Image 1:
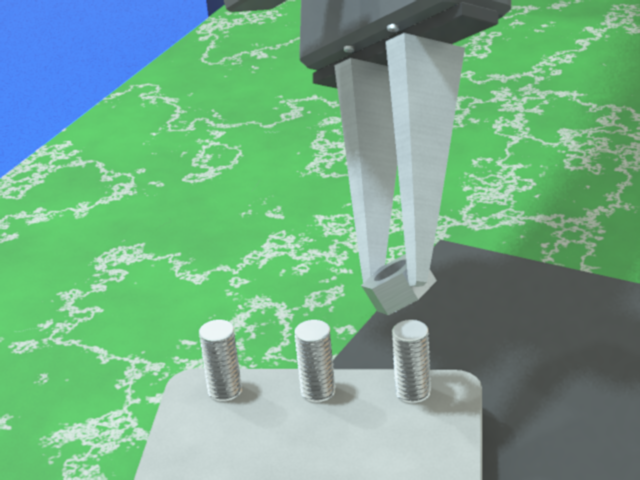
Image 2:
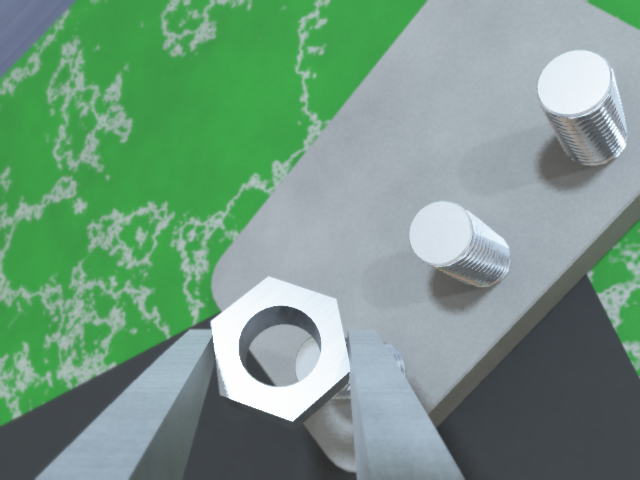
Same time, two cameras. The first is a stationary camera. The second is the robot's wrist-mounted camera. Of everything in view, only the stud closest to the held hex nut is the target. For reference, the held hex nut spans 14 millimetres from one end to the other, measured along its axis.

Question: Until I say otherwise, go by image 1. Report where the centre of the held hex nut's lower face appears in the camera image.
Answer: [406, 296]
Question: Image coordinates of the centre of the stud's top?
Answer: [410, 329]
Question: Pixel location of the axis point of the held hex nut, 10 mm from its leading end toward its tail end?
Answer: [394, 277]
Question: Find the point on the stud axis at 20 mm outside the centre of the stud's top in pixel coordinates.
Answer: [408, 291]
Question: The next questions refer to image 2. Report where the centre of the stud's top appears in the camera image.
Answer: [320, 365]
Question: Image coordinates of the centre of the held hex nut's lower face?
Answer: [283, 361]
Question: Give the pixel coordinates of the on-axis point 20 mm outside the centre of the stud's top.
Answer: [273, 362]
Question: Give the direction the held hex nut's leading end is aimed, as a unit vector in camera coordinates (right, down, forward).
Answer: [0.00, 0.41, 0.91]
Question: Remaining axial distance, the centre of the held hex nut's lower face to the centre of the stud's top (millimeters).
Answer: 17.1 mm
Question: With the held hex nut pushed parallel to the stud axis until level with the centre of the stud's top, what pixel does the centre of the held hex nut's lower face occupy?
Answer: [323, 363]
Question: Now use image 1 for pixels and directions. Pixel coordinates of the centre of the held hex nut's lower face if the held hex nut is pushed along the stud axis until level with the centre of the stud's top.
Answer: [408, 329]
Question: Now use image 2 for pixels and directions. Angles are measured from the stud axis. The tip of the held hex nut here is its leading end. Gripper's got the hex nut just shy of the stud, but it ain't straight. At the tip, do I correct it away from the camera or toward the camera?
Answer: Toward
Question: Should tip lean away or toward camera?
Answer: toward
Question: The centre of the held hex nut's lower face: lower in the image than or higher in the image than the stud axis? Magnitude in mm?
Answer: Higher, 0.4 mm
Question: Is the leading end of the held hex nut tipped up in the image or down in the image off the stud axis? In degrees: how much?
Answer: Down, 13°
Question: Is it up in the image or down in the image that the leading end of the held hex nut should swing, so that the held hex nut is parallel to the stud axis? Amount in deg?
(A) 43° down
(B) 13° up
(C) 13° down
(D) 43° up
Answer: B
